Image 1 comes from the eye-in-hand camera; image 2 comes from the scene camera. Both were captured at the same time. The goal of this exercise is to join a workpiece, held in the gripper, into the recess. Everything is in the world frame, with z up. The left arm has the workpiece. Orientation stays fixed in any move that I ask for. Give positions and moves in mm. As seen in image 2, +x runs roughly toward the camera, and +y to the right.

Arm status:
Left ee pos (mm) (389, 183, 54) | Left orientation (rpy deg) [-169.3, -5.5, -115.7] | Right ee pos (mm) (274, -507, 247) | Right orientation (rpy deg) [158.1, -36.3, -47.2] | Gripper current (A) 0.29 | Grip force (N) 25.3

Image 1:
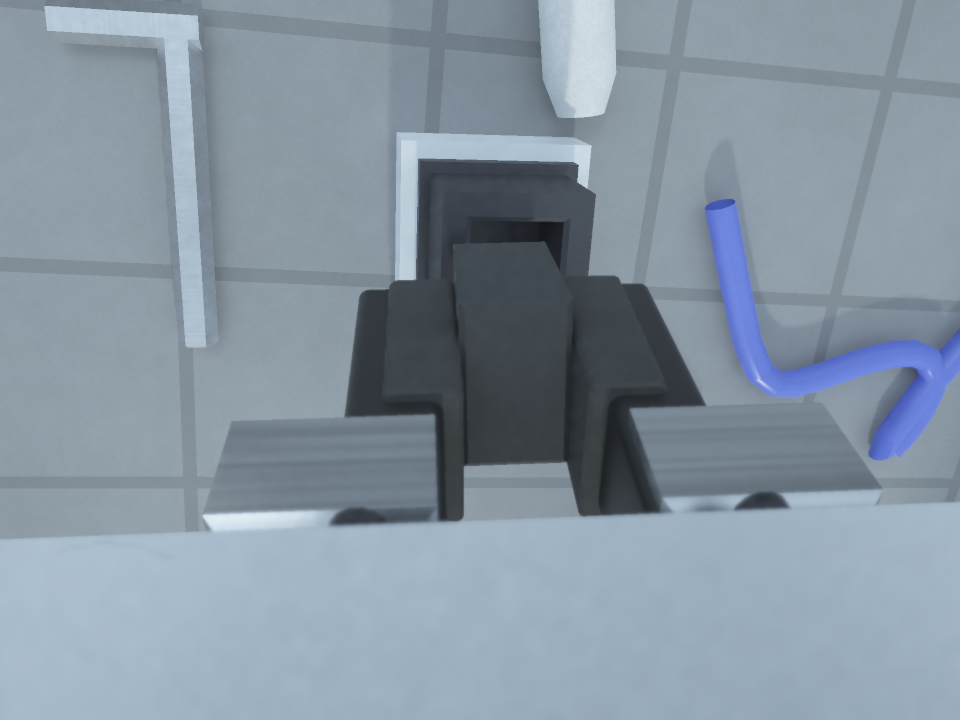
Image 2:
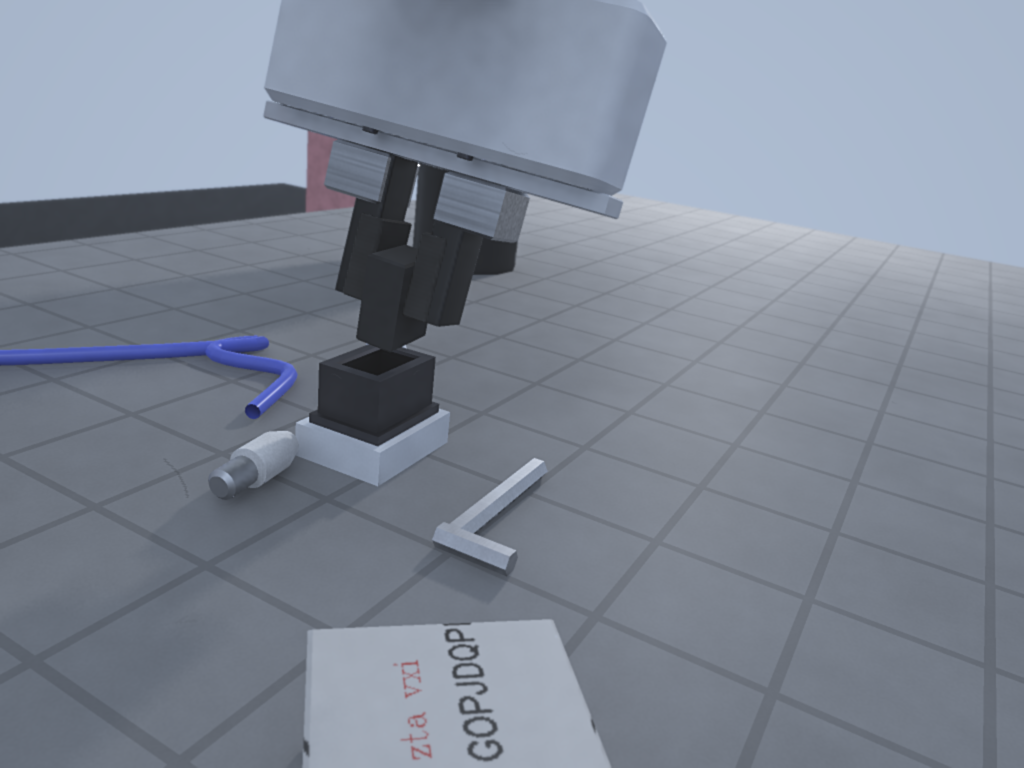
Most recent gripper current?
0.29 A
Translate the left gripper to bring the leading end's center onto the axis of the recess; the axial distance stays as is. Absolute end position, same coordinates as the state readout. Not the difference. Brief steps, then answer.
Now at (389, 183, 54)
Move by (-2, -4, 0)
x: 389 - 2 = 387
y: 183 - 4 = 179
z: 54 + 0 = 54
Answer: (387, 179, 54)
